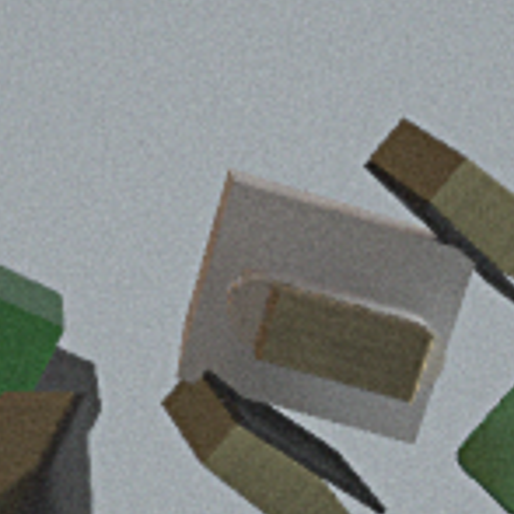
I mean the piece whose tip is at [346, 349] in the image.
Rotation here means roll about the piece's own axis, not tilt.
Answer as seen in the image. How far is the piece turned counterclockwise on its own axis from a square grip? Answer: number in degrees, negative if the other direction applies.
24

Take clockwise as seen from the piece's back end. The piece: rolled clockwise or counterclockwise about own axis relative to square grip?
Clockwise

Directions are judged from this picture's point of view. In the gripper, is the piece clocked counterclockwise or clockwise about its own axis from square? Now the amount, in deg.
24° counterclockwise
